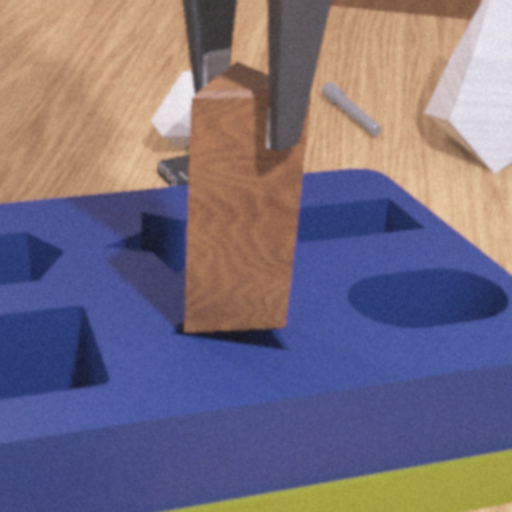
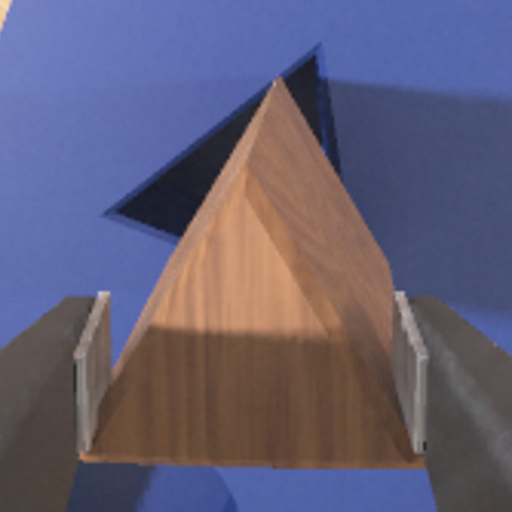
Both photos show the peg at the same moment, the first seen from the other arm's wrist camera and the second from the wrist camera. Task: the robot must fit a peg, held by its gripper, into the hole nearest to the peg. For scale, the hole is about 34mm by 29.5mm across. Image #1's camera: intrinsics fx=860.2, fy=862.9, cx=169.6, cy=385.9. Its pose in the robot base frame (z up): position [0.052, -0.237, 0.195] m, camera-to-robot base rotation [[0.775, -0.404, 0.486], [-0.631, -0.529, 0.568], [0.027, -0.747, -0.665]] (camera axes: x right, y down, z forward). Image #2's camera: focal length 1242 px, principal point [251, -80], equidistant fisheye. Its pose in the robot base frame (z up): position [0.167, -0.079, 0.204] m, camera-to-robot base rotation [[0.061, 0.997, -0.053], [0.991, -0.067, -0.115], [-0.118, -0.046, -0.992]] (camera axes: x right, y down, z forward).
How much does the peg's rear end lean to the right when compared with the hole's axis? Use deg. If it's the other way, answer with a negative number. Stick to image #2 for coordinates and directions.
-3
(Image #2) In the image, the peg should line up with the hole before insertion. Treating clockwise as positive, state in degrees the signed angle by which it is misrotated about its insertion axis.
-21°
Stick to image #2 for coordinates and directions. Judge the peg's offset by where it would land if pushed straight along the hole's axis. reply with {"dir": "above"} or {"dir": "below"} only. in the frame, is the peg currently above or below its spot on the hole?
{"dir": "below"}
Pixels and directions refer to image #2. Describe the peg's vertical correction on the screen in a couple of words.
Move it up
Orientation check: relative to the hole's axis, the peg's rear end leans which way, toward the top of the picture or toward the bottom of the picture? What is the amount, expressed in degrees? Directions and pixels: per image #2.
Up, 1°
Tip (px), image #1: [230, 316]
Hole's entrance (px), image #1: [233, 322]
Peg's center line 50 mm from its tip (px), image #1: [241, 151]
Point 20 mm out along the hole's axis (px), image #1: [236, 259]
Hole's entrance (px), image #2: [261, 193]
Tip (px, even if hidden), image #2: [278, 200]
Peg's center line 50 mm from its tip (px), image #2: [258, 309]
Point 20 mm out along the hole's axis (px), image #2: [262, 230]
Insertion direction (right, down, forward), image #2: [0.00, 0.00, 1.00]
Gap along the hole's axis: 0.7 mm
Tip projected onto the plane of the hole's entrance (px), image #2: [278, 199]
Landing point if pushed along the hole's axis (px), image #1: [230, 318]
